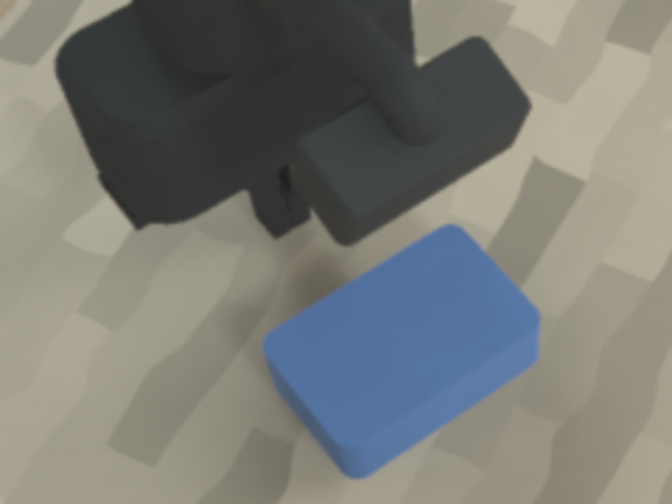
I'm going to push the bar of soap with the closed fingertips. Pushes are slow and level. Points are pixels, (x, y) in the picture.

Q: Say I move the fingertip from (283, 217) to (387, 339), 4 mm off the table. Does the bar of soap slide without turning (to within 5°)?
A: Yes.
